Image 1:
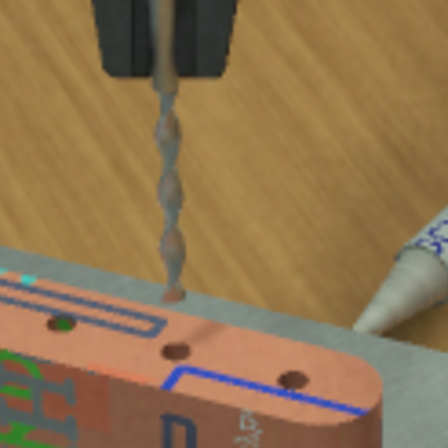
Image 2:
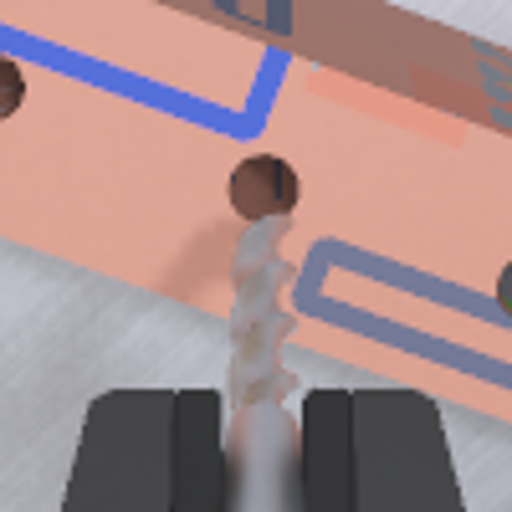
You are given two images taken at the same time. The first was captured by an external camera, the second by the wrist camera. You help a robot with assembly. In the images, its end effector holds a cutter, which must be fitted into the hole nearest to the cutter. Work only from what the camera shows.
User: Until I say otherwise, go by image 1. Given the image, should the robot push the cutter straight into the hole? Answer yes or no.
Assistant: Yes. It's lined up and straight, so slide it straight in.
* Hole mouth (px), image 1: (176, 351)
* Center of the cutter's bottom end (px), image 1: (173, 299)
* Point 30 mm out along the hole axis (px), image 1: (168, 156)
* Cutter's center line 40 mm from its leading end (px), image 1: (163, 30)
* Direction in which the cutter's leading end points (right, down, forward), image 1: [-0.02, 0.82, 0.58]
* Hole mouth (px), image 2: (263, 189)
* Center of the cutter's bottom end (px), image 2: (264, 231)
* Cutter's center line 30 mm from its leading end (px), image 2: (263, 423)
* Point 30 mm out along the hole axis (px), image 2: (263, 364)
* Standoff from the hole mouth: 8.3 mm
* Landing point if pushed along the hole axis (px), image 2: (264, 189)
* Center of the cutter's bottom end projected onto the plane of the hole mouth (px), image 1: (175, 351)
